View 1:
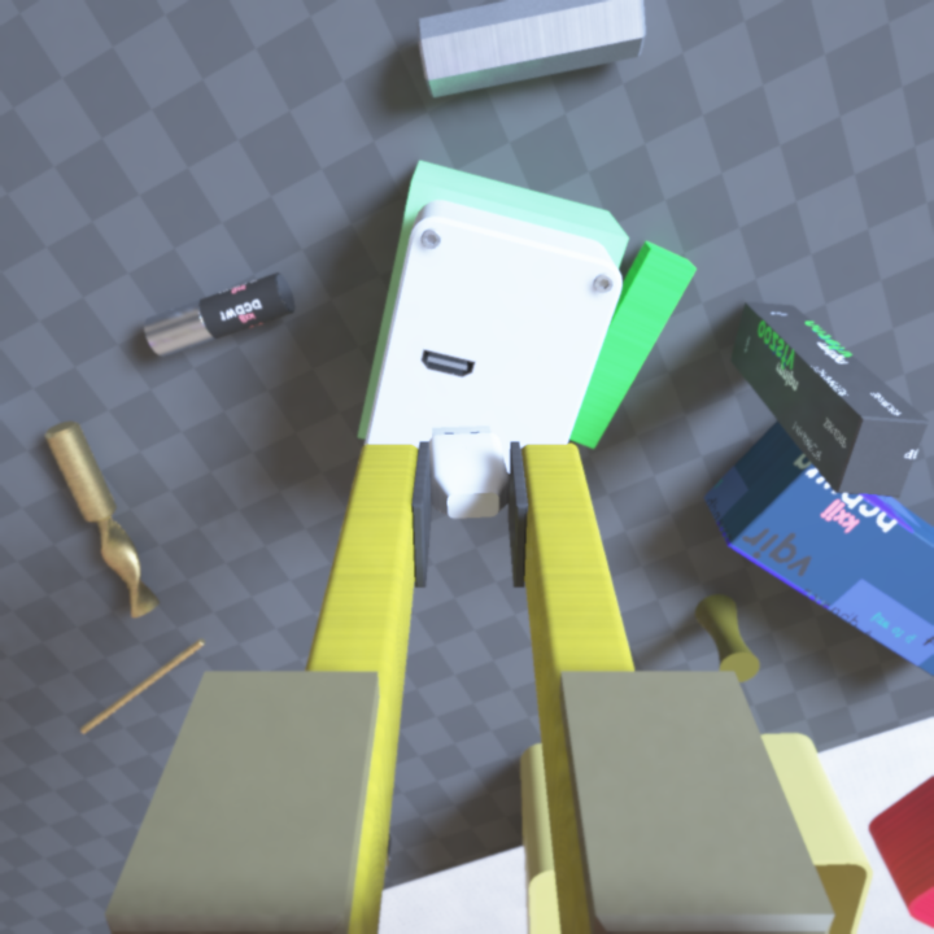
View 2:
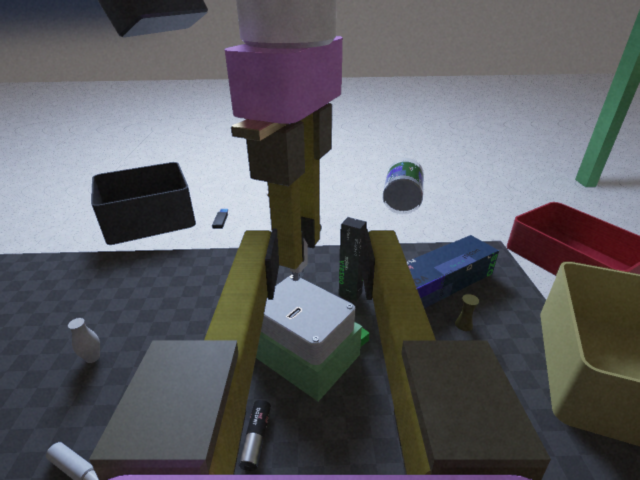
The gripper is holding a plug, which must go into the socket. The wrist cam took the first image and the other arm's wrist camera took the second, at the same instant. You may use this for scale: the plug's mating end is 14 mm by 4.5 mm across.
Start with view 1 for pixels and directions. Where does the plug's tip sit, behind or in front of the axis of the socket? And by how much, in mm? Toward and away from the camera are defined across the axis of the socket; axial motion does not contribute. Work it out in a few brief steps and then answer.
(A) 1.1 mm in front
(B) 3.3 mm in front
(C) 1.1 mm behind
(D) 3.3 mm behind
View 1: leading end at (460, 434), socket at (447, 364)
View 2: leading end at (298, 276), socket at (294, 313)
Let g be the gap along the axis, d the offset away from view 1's camera, and s the offset to the right in view 1
s ≈ 4.3 mm
In view 1 it looks 16.6 mm out along the axis: 0.36 g + 0.93 d - 0.02 s = 16.6
In view 2 it looks 28.5 mm out along the axis: 0.72 g - 0.37 d + 0.59 s = 28.5
Solving: g = 37.8 mm, d = 3.3 mm
Final answer: D

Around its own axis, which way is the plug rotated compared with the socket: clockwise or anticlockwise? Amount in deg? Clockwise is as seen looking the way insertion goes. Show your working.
Across its leading end, its midline runs from (431, 435) to (489, 433)
Matched to the socket, that would run from (432, 428) to (488, 439)
So it's rolled about 14° anticlockwise
Final answer: anticlockwise, 14°

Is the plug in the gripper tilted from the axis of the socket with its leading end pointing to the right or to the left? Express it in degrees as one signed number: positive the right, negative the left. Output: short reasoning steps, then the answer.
Leading end at (460, 434)
30 mm back along its center line: (471, 495)
If it were straight, that would be at (459, 497)
The difference has a component of 12.1 px to the right
At about 4.77 px/mm, that's 12.1 / 4.77 = 2.5 mm
Its back end leans asin(2.5 / 30) = 5° that way, so its leading end points to the left
Final answer: -5

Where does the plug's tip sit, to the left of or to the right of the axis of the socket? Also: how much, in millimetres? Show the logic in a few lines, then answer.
Leading end at (460, 434), socket at (447, 364)
Gap along the axis ≈ 37.7 mm
Pushed straight in, it lands at (461, 375)
Its miss has a component of 15.1 px to the right
Scale that way ≈ 3.54 px/mm
Offset = 15.1 / 3.54 = 4.3 mm
Final answer: right, 4.3 mm
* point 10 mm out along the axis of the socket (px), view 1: (446, 377)
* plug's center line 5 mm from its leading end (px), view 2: (298, 271)
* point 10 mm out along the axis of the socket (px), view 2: (294, 304)
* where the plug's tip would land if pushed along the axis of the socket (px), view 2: (300, 311)
